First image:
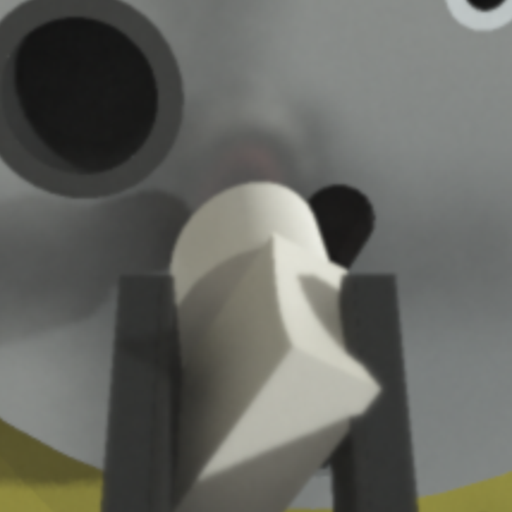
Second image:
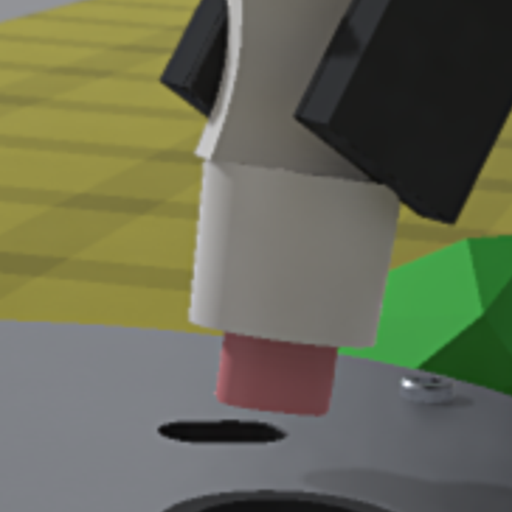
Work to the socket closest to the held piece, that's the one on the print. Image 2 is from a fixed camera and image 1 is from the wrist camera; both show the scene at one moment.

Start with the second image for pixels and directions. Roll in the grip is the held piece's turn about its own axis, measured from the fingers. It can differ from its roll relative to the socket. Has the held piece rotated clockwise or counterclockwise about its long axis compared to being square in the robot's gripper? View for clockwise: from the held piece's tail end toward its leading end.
Clockwise
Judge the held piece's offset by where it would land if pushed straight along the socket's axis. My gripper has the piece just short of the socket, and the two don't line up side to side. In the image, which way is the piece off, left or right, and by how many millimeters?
Right, 4 mm
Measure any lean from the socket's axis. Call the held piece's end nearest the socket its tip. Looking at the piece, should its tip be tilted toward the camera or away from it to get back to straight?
away
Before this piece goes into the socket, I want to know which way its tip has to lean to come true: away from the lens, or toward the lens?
Away from the lens
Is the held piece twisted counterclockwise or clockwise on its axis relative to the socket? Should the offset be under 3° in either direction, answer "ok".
ok
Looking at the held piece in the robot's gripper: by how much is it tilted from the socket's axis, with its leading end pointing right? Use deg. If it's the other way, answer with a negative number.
-5
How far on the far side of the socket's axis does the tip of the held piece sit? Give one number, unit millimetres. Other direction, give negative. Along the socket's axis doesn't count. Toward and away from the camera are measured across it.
-9
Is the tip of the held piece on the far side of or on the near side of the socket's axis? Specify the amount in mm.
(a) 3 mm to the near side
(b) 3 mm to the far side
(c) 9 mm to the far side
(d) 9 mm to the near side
d
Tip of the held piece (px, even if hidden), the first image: (240, 227)
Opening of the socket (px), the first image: (327, 236)
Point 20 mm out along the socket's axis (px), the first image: (349, 306)
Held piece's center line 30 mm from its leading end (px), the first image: (261, 397)
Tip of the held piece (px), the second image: (271, 407)
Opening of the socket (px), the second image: (223, 431)
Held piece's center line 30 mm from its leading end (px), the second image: (321, 61)
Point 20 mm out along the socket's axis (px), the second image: (232, 214)
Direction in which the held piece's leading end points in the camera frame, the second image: [-0.15, 0.98, 0.16]
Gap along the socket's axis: 5 mm
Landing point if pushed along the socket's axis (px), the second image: (269, 459)
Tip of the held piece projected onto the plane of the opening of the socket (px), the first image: (238, 213)
